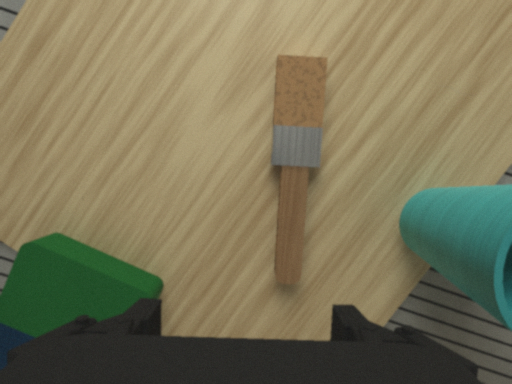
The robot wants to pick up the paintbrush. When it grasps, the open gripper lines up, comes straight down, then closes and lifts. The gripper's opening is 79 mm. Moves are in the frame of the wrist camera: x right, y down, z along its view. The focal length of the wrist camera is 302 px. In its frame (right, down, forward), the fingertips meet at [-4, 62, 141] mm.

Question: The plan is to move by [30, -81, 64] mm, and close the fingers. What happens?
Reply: It's held firmly, and lifts cleanly.
